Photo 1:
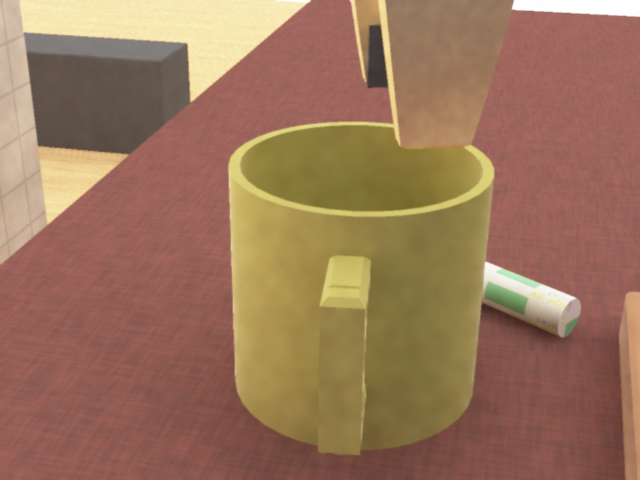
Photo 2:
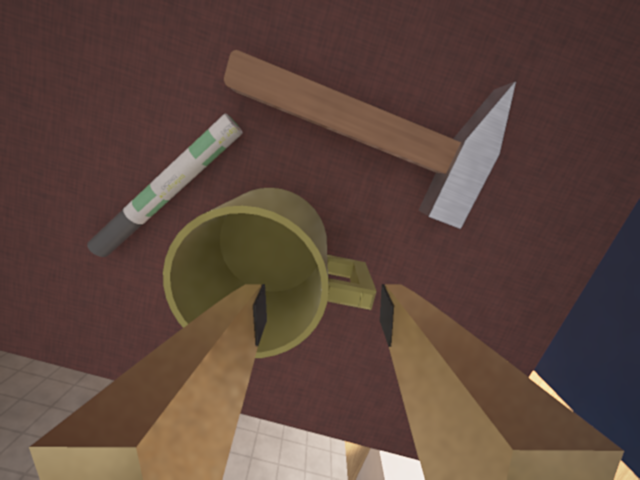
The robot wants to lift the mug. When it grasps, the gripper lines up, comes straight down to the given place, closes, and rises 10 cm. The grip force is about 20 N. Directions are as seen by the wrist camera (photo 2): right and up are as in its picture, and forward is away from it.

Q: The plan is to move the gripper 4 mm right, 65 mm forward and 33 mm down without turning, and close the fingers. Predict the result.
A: A finger hits the mug on the way in.

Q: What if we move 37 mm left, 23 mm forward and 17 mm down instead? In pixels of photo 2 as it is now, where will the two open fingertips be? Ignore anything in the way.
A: [198, 327] and [294, 328]

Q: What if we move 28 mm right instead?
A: [333, 302] and [447, 302]

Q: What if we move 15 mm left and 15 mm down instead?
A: [229, 338] and [343, 338]

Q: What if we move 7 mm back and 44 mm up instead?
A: [263, 193] and [383, 193]

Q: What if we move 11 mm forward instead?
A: [270, 296] and [375, 296]

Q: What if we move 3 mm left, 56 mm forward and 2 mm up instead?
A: [278, 279] and [356, 279]

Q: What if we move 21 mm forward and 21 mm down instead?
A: [274, 337] and [371, 337]
